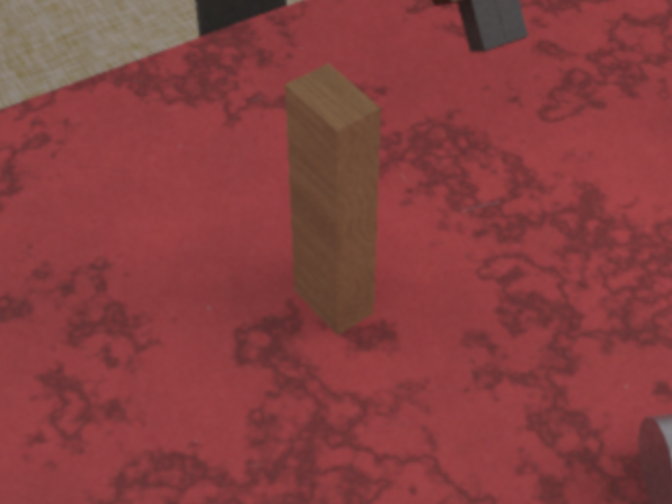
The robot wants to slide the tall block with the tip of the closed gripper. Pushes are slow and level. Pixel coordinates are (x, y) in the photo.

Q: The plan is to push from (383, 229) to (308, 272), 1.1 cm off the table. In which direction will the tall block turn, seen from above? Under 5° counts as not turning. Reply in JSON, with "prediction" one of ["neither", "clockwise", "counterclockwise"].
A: {"prediction": "counterclockwise"}
